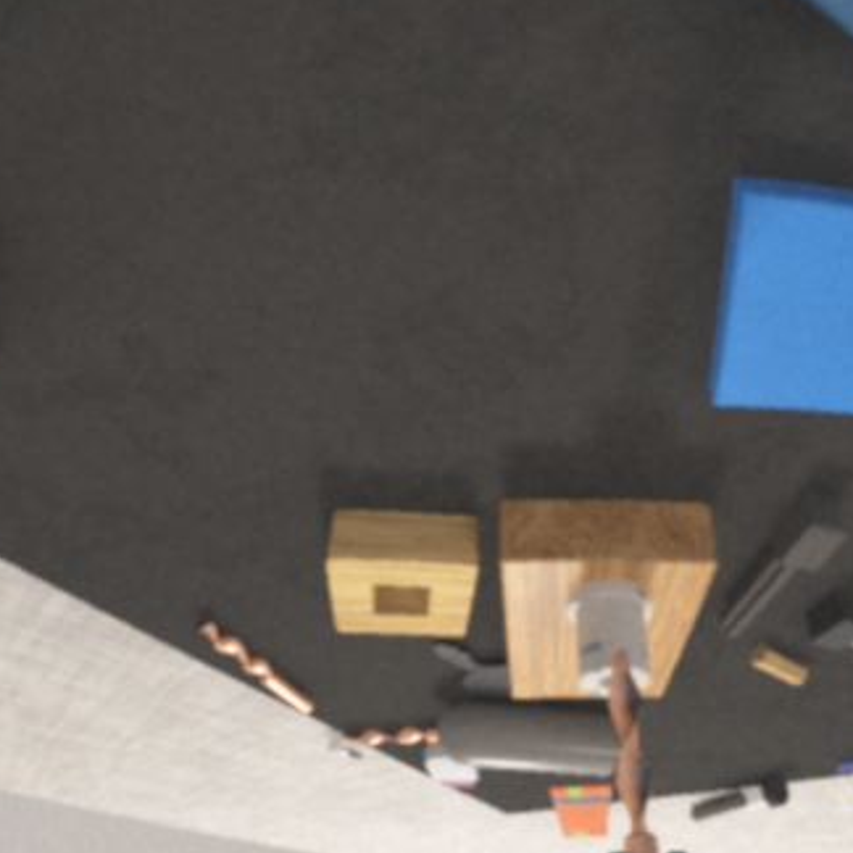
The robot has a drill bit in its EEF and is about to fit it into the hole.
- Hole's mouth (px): (614, 682)
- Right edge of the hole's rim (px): (630, 681)
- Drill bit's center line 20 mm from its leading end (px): (630, 745)
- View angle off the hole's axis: 66 degrees
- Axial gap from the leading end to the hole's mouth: 0.2 mm
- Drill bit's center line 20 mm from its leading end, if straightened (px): (626, 745)
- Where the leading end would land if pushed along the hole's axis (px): (620, 655)

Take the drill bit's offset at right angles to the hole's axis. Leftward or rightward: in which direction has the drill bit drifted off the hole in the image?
Rightward

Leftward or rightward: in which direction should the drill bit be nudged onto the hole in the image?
Leftward

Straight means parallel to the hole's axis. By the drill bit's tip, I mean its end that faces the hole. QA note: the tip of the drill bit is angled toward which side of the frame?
Left

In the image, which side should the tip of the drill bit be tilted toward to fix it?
Right

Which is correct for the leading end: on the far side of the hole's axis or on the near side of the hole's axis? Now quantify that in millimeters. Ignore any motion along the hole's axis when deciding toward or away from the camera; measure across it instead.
Near side, 14.0 mm

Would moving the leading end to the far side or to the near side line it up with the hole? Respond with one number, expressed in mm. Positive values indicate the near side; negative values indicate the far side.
-14.0
